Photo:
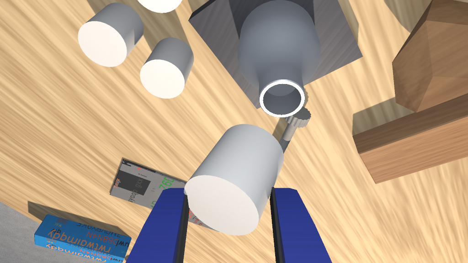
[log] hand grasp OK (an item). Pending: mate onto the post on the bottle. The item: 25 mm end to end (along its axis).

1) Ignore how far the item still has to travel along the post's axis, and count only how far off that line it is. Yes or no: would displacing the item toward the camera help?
Yes

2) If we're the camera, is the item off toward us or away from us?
away from us

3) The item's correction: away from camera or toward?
Toward the camera.

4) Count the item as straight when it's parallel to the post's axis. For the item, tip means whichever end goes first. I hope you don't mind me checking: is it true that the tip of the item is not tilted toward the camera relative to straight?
Yes

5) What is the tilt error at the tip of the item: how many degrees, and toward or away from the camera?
7° away from the camera

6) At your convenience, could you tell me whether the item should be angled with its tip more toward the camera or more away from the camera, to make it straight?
Toward

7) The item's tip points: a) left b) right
b

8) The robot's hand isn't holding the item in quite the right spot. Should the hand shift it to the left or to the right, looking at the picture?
It should shift it to the right.
